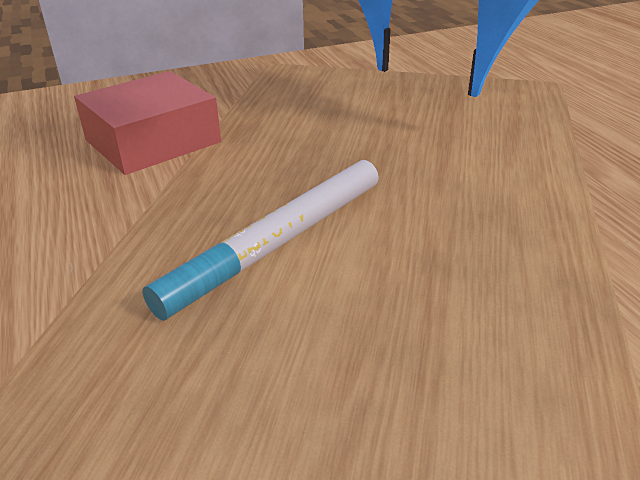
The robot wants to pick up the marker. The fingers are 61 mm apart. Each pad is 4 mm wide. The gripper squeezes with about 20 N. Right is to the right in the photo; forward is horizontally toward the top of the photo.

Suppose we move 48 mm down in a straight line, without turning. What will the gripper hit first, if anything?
The table
